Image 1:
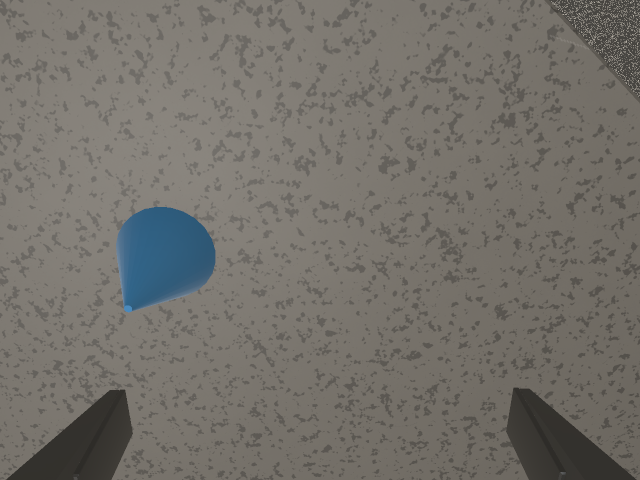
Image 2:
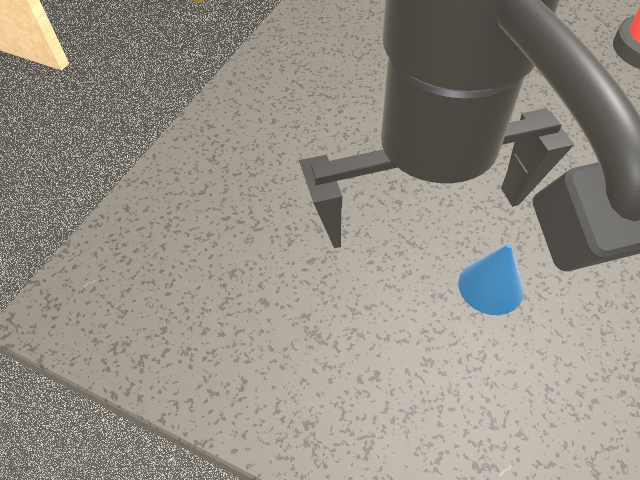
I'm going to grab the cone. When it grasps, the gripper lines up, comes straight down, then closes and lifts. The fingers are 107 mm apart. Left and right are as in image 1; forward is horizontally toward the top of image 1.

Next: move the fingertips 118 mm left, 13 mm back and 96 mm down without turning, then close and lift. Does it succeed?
Yes

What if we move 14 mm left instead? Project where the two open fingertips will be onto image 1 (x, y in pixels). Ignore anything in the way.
[79, 411] and [459, 409]

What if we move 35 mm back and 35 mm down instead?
[174, 422] and [463, 420]

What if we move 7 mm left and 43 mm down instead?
[151, 330] and [449, 329]

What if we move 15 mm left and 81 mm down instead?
[158, 282] and [409, 281]

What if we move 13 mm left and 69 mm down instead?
[155, 295] and [419, 294]
